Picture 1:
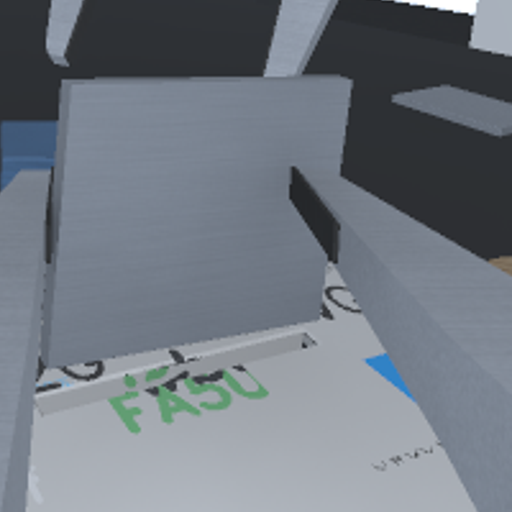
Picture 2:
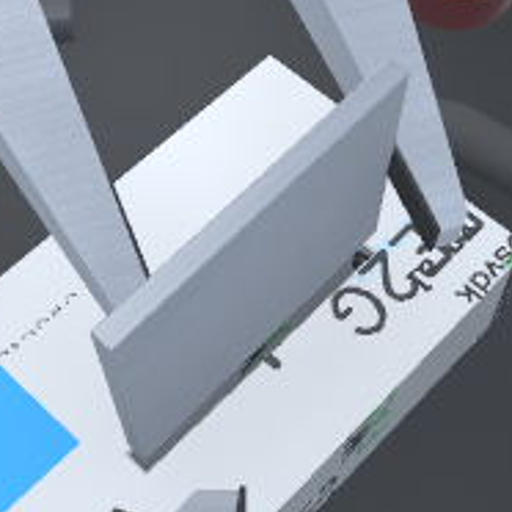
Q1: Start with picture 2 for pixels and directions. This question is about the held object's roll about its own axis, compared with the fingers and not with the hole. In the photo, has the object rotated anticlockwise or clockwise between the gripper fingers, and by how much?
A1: It has rotated 25° anticlockwise between the fingers.

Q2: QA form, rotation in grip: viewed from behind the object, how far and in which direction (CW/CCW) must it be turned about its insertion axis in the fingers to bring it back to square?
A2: 25° CW

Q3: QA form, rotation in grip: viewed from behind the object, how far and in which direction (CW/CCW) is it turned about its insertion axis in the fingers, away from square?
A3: 25° CCW

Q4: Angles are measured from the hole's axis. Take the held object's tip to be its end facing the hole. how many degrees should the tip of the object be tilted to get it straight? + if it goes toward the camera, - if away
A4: +4°

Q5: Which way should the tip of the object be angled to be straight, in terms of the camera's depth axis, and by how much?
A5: Toward the camera, 4°
